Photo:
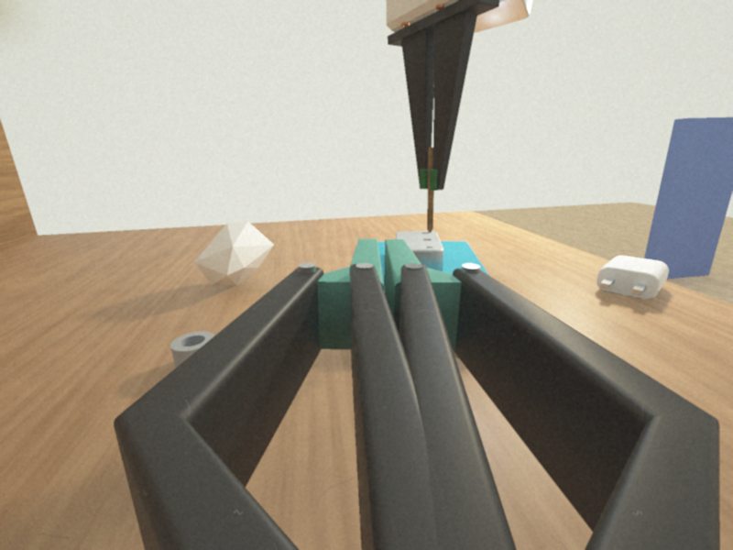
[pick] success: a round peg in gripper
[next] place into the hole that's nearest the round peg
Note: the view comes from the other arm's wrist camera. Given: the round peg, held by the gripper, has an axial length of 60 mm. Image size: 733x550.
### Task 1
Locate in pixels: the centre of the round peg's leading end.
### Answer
[429, 232]
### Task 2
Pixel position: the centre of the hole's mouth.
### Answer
[429, 247]
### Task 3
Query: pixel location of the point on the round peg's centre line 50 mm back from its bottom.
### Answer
[431, 162]
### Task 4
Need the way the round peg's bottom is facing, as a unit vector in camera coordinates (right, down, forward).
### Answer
[0.03, 0.95, 0.31]
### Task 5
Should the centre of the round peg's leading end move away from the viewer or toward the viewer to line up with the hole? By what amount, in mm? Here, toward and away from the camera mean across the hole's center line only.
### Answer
Hard to tell from this view: somewhere between 9.0 mm toward and 4.0 mm away. I'd look again from closer, or from another side.
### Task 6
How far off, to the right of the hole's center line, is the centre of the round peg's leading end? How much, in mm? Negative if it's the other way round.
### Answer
0.3
